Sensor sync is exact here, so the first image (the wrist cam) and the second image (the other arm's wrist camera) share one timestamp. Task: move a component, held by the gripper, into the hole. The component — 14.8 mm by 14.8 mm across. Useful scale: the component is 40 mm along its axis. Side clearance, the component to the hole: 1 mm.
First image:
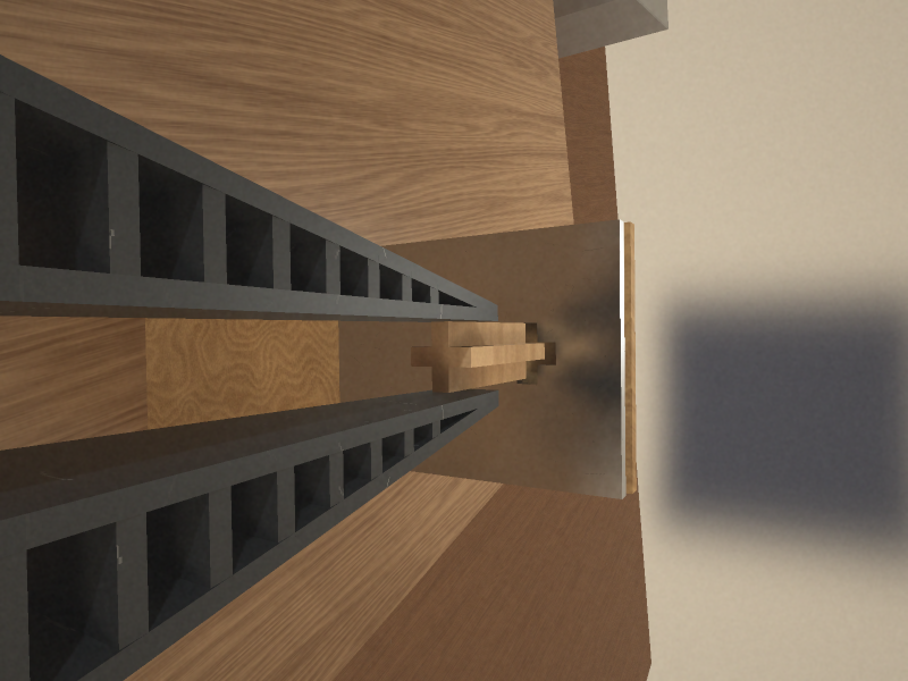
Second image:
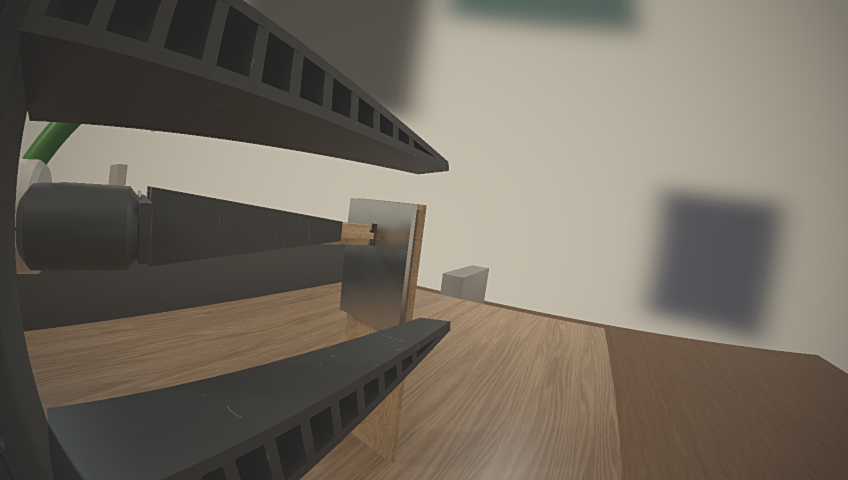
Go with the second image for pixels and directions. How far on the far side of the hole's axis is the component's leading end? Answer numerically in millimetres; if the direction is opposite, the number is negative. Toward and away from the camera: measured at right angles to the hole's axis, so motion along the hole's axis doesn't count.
0.9
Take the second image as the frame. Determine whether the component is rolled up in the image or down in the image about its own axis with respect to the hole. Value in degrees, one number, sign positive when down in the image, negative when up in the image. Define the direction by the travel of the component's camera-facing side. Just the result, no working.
0
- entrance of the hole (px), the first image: (526, 353)
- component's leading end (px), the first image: (518, 350)
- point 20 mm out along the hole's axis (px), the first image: (494, 356)
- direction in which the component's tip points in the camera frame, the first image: [0.51, -0.02, 0.86]
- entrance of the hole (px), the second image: (373, 234)
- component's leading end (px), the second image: (367, 234)
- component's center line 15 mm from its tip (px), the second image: (351, 233)
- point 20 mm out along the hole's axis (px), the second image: (352, 234)
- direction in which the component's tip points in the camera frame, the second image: [0.66, 0.02, 0.75]
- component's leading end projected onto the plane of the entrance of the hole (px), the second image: (372, 234)
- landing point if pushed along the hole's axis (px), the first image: (526, 350)
